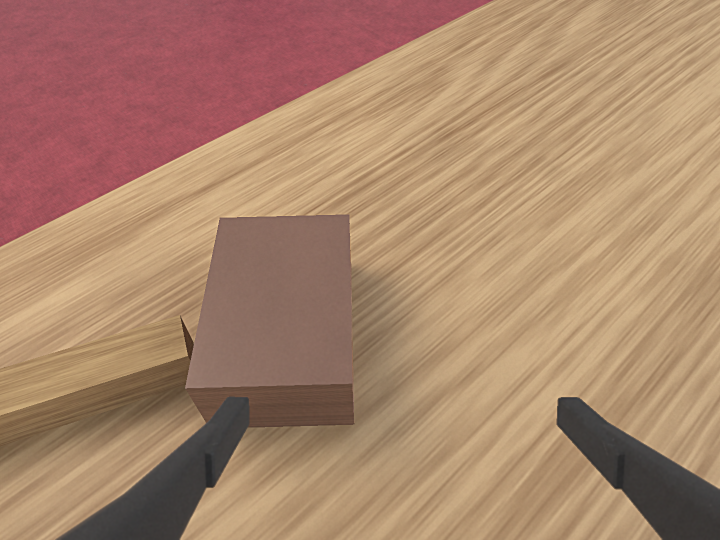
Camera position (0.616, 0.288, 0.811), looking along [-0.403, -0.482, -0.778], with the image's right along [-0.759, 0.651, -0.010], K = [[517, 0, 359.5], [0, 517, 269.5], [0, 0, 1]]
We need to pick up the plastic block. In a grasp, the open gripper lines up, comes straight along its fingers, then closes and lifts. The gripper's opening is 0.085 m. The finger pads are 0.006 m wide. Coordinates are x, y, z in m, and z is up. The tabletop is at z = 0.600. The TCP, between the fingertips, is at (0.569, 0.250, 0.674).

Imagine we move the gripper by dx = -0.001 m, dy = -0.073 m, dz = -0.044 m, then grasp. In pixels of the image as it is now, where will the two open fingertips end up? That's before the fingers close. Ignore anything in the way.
(174, 326) and (380, 326)

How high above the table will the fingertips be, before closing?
0.031 m

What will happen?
It's held firmly, and lifts cleanly.
